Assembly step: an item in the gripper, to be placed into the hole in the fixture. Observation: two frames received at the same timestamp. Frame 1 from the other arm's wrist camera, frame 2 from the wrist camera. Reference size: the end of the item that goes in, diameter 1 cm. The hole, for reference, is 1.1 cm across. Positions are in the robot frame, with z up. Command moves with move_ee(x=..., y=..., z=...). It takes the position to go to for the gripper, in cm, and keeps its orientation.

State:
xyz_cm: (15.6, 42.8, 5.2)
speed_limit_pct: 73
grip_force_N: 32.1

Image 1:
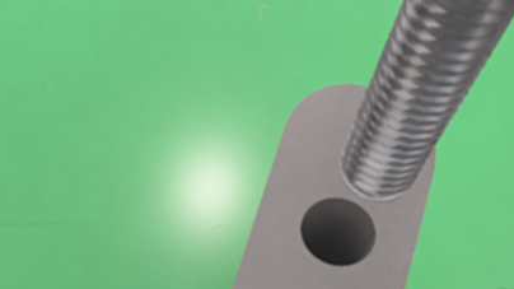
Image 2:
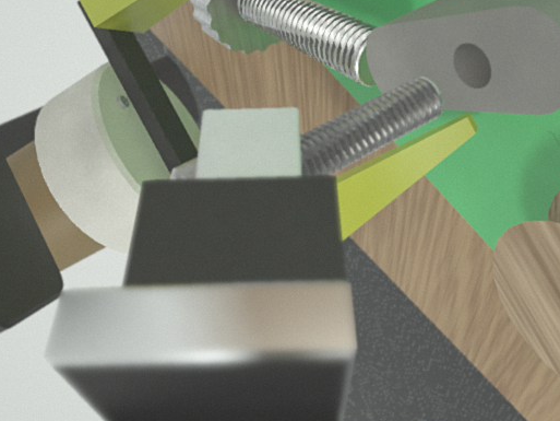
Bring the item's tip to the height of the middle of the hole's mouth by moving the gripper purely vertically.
move_ee(x=15.6, y=42.8, z=3.7)
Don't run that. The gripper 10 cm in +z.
move_ee(x=15.6, y=42.8, z=15.2)
